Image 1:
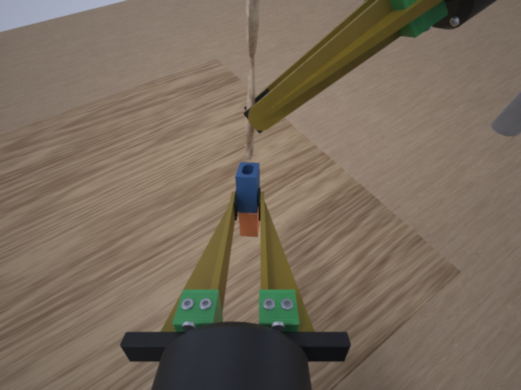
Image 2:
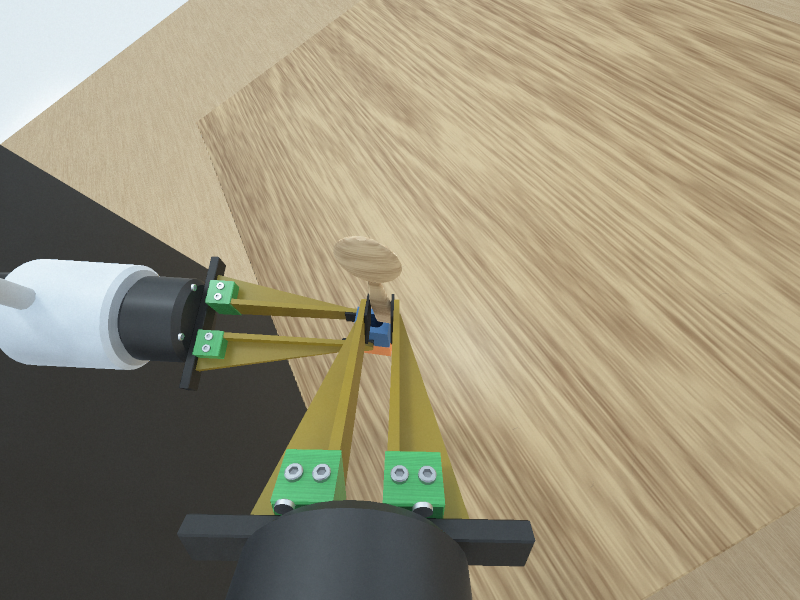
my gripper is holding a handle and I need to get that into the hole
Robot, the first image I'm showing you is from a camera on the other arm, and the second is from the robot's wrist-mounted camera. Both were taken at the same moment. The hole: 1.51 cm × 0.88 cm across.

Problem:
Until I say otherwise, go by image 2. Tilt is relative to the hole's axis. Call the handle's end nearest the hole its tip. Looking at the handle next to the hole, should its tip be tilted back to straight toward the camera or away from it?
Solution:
Its tip should be tilted back toward the camera.

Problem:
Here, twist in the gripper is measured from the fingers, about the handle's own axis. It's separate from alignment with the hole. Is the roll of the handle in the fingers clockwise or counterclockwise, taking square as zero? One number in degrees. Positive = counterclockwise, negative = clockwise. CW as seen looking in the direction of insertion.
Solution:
-9

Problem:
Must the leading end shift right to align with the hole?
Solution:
no

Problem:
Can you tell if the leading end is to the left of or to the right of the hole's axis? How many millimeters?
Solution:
right, 9 mm

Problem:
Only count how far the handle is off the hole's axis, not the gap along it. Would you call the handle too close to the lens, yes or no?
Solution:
Yes

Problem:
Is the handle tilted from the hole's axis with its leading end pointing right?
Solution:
yes

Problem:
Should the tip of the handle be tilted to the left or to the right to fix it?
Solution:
The tip should be tilted to the left.
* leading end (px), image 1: (249, 157)
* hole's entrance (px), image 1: (247, 169)
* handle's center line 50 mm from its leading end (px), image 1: (251, 93)
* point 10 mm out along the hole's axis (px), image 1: (247, 158)
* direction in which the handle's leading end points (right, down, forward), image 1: [-0.05, 0.78, 0.63]
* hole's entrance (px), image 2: (372, 320)
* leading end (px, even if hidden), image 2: (385, 319)
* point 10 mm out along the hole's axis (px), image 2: (370, 315)
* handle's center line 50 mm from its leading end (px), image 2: (378, 295)
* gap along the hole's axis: 6 mm
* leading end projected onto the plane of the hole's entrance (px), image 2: (386, 322)
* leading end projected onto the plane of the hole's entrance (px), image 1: (249, 163)
